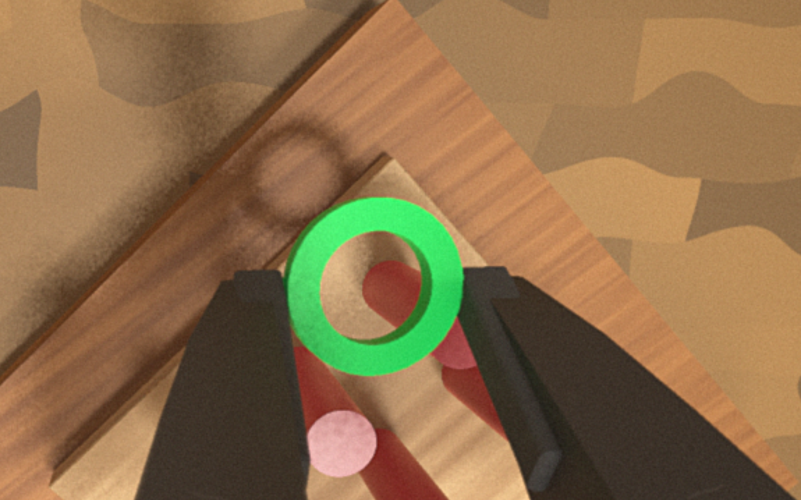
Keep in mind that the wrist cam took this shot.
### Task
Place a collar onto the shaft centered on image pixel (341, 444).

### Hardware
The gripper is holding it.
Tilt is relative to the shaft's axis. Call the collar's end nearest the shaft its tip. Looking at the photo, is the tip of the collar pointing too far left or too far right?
It's pointing too far left.
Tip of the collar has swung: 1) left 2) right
1
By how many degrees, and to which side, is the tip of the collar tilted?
3.4° to the left
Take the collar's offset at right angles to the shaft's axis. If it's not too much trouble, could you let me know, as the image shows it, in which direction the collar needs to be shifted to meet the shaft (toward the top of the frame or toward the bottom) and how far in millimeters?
Toward the bottom of the frame, 31.9 mm
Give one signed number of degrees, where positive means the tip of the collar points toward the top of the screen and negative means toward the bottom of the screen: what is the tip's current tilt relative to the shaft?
-2.1
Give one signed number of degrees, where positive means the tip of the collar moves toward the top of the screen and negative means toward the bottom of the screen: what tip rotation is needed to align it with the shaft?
2.1
